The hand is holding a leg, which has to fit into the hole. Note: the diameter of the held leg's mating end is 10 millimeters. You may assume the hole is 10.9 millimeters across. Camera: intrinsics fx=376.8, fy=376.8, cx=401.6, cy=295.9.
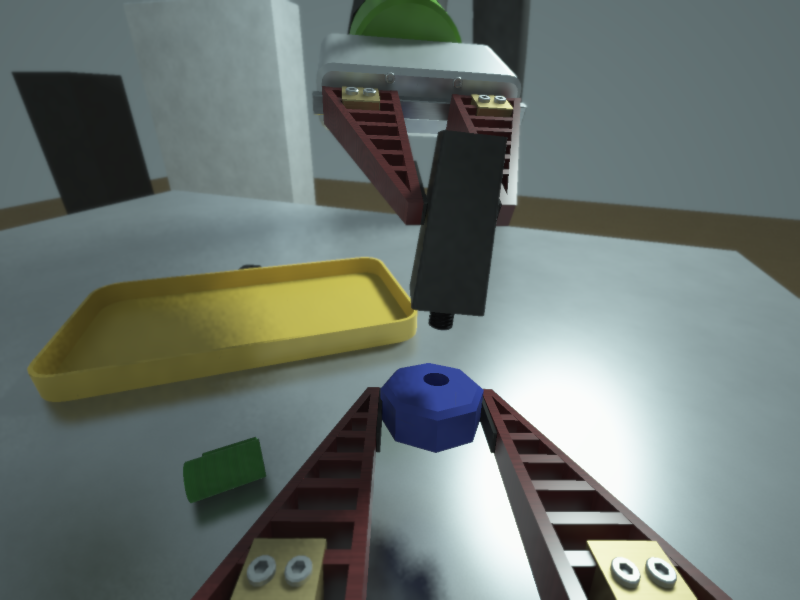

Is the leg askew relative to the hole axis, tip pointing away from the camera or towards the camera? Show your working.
If it were straight, the leg would be seen about 68° from end-on
It's seen about 65° from end-on
Its rear end leans 68 - 65 = 3° towards the camera, so its tip points away from the camera
Answer: away
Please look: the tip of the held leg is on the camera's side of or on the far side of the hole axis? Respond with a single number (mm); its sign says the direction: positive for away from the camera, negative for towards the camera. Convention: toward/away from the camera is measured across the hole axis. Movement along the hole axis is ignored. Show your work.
Tip at [440, 325], hole at [436, 379]
Gap along the axis ≈ 24.8 mm
Pushed straight in, it lands at [436, 381]
Its miss has a component of 1.7 px towards the camera
Scale that way ≈ 1.22 px/mm
Offset = 1.7 / 1.22 = 1.4 mm
Answer: -1.4
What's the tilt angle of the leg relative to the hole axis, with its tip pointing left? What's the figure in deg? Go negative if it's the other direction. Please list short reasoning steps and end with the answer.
Tip at [440, 325]
50 mm back along its center line: [460, 195]
If it were straight, that would be at [448, 193]
The difference has a component of 12.5 px right
At about 2.89 px/mm, that's 12.5 / 2.89 = 4.3 mm
Its rear end leans asin(4.3 / 50) = 5° that way, so its tip points left
Answer: 5
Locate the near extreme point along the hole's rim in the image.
[435, 386]
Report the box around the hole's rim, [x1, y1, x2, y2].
[423, 372, 449, 386]
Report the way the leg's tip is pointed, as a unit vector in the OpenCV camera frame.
[-0.11, 0.92, 0.37]
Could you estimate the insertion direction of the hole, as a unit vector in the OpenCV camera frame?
[-0.03, 0.95, 0.30]
